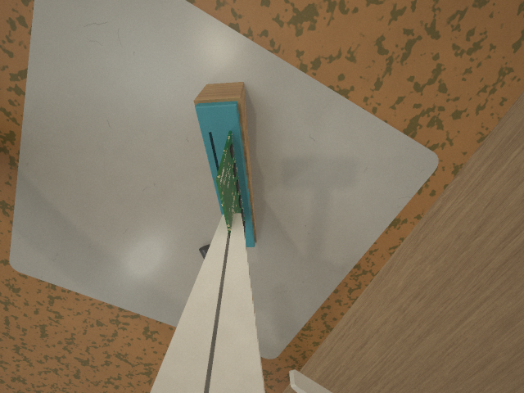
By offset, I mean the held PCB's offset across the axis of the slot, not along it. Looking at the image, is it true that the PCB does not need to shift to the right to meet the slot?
Yes
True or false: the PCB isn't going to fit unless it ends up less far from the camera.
False
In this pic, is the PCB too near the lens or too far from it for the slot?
Too near
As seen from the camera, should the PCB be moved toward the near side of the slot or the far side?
far
